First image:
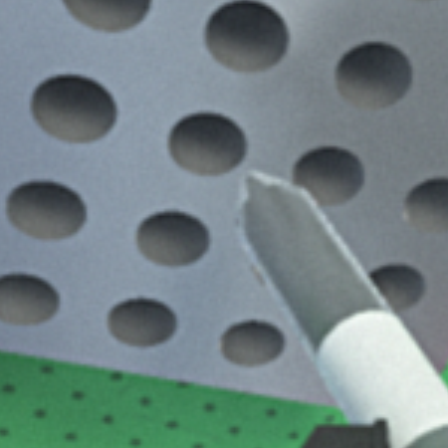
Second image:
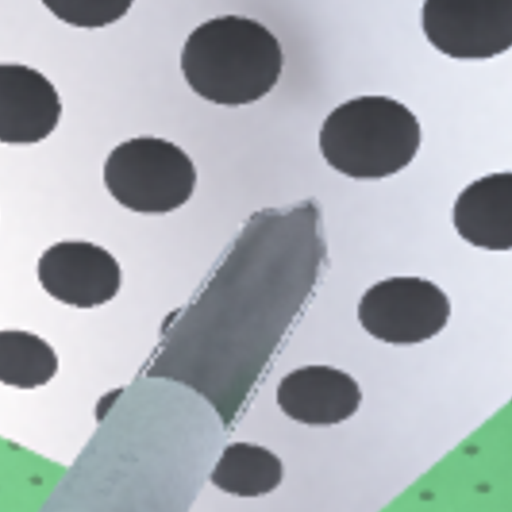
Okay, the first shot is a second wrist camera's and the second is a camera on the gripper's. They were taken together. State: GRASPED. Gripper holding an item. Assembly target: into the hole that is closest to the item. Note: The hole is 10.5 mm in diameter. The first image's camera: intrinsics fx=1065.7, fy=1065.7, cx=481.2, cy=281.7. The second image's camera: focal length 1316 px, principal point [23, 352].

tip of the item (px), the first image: [250, 179]
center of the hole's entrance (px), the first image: [207, 145]
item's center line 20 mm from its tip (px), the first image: [309, 270]
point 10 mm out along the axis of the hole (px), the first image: [207, 189]
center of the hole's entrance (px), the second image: [369, 138]
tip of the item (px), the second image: [311, 208]
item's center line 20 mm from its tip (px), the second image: [236, 324]
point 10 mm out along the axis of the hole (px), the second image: [370, 193]
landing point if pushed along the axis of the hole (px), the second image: [314, 146]
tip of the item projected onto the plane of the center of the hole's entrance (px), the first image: [247, 129]

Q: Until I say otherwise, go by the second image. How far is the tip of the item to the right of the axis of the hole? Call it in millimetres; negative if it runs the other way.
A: -5.8

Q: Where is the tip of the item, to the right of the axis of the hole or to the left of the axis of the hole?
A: left

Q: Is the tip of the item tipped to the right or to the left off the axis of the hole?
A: right

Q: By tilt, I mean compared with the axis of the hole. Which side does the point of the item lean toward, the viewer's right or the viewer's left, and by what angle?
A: The viewer's right, 18°

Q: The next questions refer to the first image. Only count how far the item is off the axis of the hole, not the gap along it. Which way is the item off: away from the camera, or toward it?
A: toward

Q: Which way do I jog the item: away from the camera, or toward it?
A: away

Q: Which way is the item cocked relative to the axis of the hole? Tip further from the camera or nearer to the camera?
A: further

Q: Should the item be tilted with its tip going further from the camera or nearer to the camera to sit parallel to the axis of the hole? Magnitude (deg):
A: nearer, 3 degrees
